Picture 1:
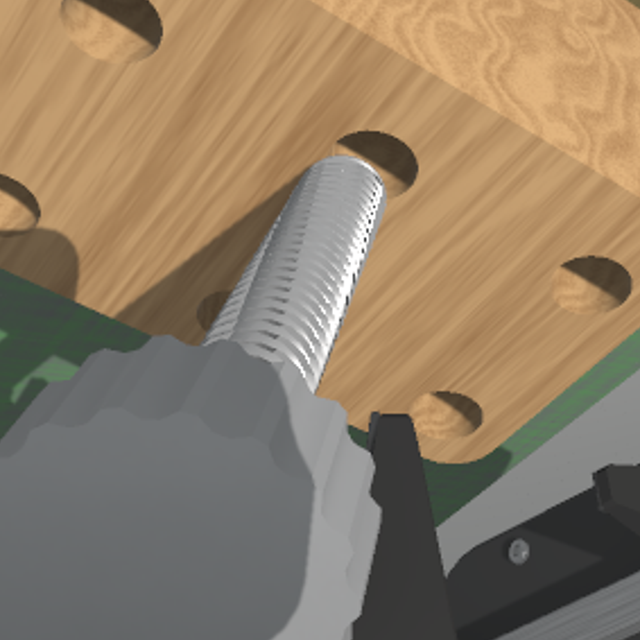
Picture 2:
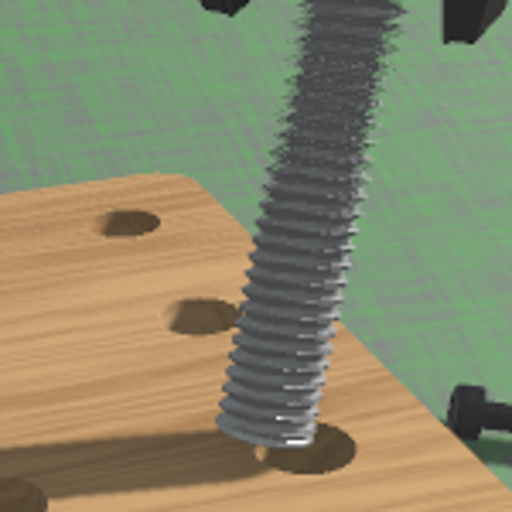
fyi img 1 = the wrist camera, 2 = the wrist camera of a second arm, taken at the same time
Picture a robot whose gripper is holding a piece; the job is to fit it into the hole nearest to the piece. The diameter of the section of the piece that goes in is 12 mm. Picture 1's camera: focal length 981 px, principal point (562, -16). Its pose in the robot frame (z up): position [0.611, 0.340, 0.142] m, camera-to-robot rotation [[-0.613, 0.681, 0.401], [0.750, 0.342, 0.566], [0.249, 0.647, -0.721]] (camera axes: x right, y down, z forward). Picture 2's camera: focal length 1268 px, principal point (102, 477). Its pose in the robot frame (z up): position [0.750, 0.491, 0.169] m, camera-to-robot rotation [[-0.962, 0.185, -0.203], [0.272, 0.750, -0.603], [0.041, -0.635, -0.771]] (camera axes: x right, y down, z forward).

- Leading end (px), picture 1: (343, 194)
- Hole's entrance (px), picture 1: (372, 166)
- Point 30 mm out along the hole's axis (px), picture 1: (327, 352)
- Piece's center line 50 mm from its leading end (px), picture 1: (222, 442)
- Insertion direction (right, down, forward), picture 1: [0.00, -0.51, 0.86]
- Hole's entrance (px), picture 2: (304, 446)
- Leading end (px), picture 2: (263, 433)
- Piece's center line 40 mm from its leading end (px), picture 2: (336, 80)
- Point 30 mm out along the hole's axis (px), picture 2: (316, 204)
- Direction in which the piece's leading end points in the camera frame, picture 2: [-0.16, 0.94, 0.31]
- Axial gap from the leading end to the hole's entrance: 0.22 cm
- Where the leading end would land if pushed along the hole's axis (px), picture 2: (263, 449)
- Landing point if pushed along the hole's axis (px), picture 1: (346, 183)

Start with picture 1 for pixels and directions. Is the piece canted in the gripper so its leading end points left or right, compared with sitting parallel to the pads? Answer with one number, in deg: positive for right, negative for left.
-1

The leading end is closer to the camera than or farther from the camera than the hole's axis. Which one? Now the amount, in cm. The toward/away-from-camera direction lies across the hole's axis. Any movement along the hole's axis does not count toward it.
Farther, 0.40 cm

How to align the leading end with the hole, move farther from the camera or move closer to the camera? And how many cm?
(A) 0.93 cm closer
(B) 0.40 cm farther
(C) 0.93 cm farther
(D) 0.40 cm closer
D

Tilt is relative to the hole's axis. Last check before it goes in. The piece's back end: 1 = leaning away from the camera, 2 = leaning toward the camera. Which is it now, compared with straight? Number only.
2

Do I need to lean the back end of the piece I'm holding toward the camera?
No.

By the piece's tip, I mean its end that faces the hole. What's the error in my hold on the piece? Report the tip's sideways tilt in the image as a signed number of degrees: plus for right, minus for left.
5°

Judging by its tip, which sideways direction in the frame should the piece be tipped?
Left

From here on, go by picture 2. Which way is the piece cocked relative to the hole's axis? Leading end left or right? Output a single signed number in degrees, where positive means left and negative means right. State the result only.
9

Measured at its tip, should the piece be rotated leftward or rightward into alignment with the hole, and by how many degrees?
Rightward, 9°
